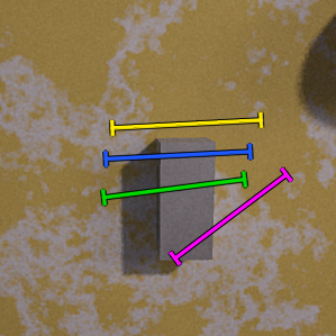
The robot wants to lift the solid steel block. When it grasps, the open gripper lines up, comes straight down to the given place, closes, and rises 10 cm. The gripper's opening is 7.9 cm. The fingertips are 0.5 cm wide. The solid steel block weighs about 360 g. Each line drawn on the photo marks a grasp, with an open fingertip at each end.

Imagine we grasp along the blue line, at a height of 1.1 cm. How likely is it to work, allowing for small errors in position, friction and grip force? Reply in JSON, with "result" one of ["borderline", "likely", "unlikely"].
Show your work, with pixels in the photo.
Open fingertips: (105, 158) and (250, 151)
Way in: clear.
The fingers overlap it by 1.5 cm from their tips.
Width at the pads: 2.7 cm
Once gripped, the pads press on it head-on.
Weight: about 360 g
Center of mass: (183, 197), 2.3 cm horizontally from the middle of where it's gripped
The pads can hold that.
Answer: {"result": "likely"}
